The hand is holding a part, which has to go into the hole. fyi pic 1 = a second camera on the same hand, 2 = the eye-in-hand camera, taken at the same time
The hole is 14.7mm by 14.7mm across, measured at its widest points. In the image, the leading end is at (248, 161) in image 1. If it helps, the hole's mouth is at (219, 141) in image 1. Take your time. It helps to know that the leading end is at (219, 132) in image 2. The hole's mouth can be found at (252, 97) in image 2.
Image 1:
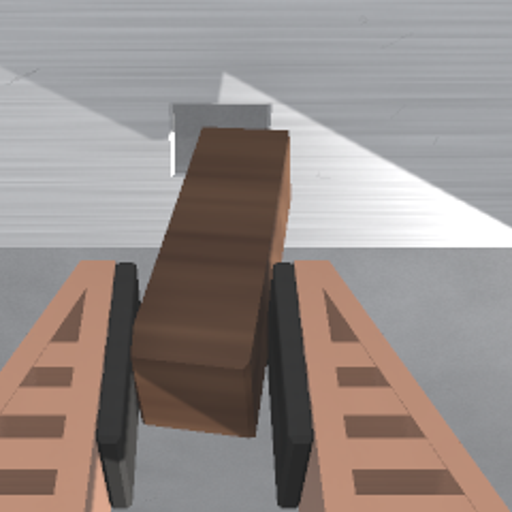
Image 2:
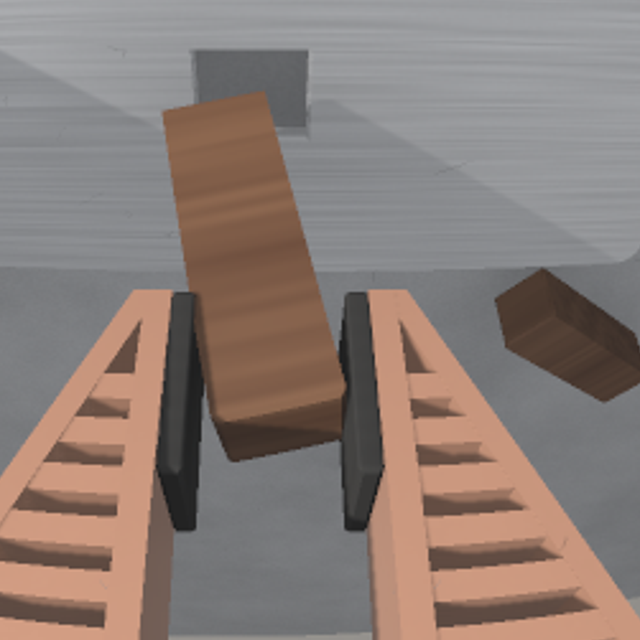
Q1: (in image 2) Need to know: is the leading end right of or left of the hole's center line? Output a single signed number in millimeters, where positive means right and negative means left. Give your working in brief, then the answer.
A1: Leading end at (219, 132), hole at (252, 97)
Gap along the axis ≈ 5.7 mm
Pushed straight in, it lands at (221, 104)
Its miss has a component of 30.8 px left
Scale that way ≈ 7.44 px/mm
Offset = 30.8 / 7.44 = 4.1 mm
Answer: -4.1
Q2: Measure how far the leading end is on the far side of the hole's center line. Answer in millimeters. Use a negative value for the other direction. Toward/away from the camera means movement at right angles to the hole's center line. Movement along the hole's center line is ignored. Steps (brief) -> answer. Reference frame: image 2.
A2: Image 2: leading end at (219, 132), hole at (252, 97)
Image 1: leading end at (248, 161), hole at (219, 141)
Let g be the gap along the axis, d the offset away from image 2's camera, and s the offset to the right in image 2
s ≈ -4.1 mm
In image 2 it looks 4.6 mm out along the axis: 0.61 g + 0.79 d + 0.02 s = 4.6
In image 1 it looks 3.0 mm out along the axis: 0.67 g - 0.74 d - 0.07 s = 3.0
Solving: g = 5.7 mm, d = 1.5 mm
Answer: 1.5
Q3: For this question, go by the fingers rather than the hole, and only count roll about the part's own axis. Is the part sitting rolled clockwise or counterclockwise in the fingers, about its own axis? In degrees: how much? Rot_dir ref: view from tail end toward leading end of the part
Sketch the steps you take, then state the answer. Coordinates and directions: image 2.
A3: Across its leading end, its midline runs from (175, 141) to (263, 123)
Square in the fingers, that would run from (174, 138) to (263, 125)
So it's rolled about 5° counterclockwise
Answer: counterclockwise, 5°
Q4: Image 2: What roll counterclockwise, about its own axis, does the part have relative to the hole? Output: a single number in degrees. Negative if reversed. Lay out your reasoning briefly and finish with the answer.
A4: Across its leading end, its midline runs from (175, 141) to (263, 123)
Matched to the hole, that would run from (174, 138) to (263, 126)
So it's rolled about 6° counterclockwise
Answer: 6
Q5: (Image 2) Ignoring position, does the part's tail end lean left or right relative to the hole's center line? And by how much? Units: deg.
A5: right, 11°
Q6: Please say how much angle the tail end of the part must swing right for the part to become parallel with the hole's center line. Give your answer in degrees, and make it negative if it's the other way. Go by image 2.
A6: -11
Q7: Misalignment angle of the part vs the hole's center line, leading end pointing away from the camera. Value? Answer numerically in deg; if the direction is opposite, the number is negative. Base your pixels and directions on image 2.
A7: -6
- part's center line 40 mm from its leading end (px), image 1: (194, 384)
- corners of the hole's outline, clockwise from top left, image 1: (172, 106), (268, 106), (263, 174), (174, 174)
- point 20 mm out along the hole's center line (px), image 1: (221, 239)
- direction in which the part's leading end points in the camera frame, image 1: [0.19, -0.56, 0.80]
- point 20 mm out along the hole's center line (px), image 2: (249, 203)
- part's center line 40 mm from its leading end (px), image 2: (280, 416)
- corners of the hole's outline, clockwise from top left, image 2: (194, 52), (309, 52), (305, 138), (200, 138)
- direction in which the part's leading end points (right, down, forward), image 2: [-0.19, -0.72, 0.66]
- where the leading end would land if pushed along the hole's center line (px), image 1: (246, 136)
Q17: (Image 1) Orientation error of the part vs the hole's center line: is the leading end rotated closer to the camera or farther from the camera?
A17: farther
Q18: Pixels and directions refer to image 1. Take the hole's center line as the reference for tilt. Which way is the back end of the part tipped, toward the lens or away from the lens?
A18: Toward the lens
